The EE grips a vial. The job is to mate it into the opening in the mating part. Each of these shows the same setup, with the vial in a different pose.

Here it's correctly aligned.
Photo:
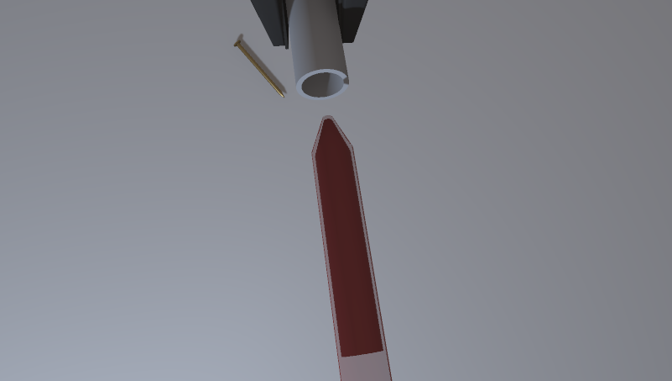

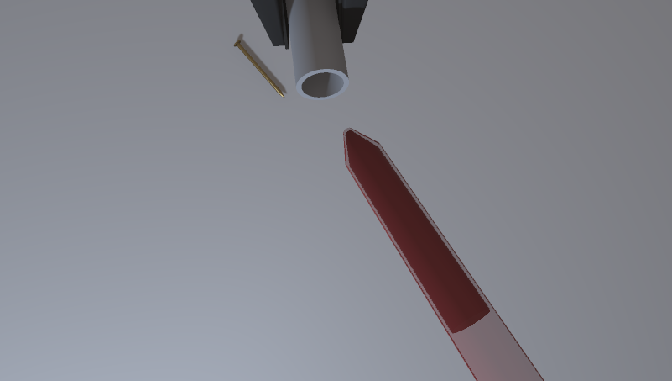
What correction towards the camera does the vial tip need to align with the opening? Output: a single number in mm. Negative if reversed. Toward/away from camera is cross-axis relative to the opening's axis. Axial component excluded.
5.9
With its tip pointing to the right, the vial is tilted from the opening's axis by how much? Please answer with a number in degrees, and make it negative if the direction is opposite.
-18.3
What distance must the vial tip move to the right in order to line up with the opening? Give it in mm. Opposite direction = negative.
-4.2
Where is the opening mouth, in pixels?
[322, 85]
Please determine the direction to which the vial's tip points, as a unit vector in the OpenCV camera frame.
[-0.43, -0.73, 0.53]

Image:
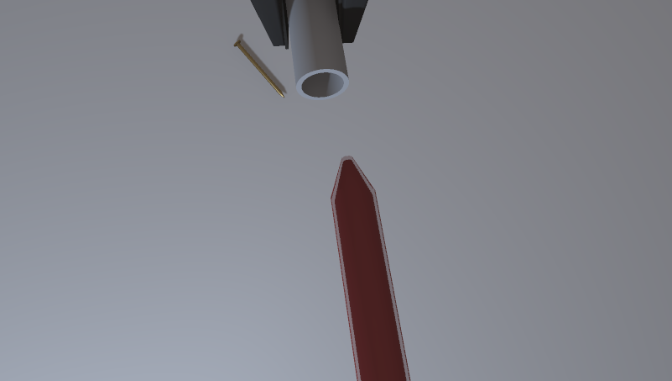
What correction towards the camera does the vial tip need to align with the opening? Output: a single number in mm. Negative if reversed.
-2.9
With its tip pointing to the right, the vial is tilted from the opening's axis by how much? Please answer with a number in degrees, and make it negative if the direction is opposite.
-0.3
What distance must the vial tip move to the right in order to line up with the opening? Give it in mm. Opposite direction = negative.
-2.9
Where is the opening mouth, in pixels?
[322, 85]
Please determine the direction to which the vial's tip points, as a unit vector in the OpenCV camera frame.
[-0.15, -0.92, 0.35]

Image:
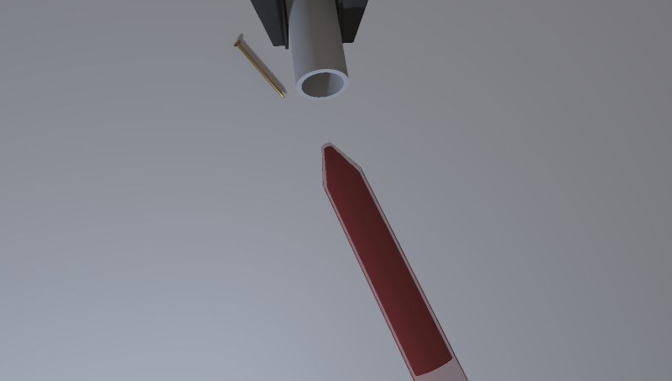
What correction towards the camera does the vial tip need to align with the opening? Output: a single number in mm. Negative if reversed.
1.0
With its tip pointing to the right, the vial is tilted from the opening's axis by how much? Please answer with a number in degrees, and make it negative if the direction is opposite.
-16.5
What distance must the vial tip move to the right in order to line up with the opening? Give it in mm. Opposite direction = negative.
1.1
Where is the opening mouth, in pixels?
[322, 85]
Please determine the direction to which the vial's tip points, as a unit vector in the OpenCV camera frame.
[-0.42, -0.86, 0.28]

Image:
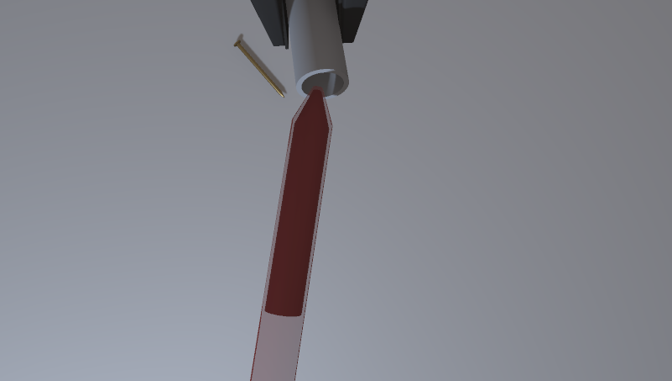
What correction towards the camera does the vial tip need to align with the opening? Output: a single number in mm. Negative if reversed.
-2.0
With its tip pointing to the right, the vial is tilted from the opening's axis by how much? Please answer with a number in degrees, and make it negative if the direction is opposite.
16.4
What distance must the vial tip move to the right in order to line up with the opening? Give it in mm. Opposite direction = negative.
1.2
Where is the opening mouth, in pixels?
[322, 85]
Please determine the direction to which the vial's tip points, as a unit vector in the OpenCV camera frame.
[0.14, -0.98, 0.12]

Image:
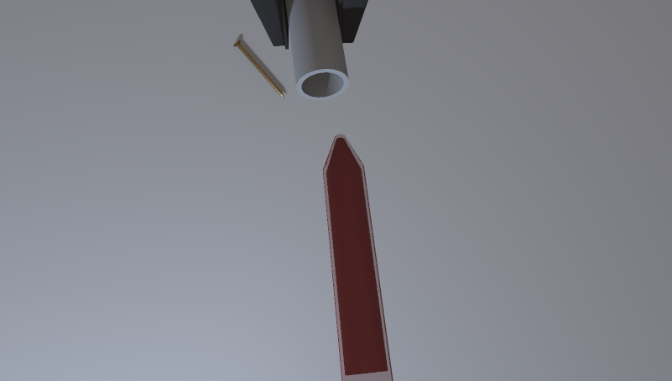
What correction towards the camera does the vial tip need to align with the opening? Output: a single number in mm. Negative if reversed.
3.3
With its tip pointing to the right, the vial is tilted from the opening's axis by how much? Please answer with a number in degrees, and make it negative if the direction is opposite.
2.2
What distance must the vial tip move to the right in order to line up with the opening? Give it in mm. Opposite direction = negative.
-2.2
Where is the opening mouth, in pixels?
[322, 85]
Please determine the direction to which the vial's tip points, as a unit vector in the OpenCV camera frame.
[-0.10, -0.91, 0.41]

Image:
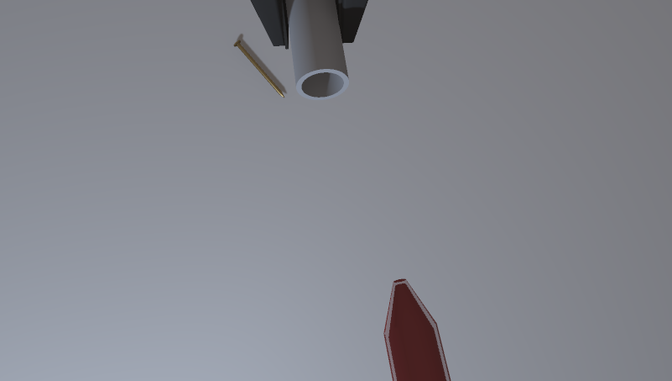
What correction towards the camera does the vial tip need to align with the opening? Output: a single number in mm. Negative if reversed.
-6.4
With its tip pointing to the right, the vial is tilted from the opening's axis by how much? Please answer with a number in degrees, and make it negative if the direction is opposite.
-1.5
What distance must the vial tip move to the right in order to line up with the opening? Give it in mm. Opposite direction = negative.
-9.1
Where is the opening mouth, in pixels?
[322, 85]
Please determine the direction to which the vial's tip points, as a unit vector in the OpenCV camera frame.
[-0.16, -0.89, 0.43]

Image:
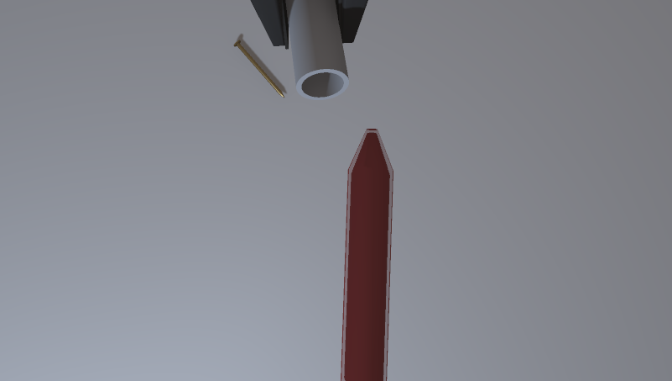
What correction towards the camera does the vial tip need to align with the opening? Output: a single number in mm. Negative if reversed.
-6.9
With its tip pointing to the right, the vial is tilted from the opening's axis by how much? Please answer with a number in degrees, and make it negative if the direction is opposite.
11.4
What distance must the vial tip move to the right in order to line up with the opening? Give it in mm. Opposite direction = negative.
-9.2
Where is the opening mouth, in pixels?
[322, 85]
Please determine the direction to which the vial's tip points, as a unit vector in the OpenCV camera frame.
[0.04, -1.00, 0.03]
